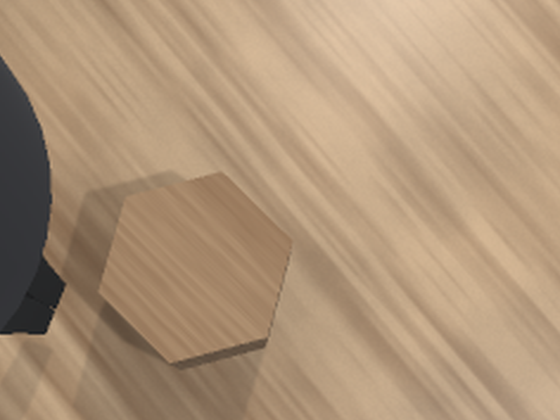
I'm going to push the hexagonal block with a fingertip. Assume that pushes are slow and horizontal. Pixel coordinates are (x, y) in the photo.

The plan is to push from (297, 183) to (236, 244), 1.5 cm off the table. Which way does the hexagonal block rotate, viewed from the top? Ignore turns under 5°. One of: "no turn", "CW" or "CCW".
no turn
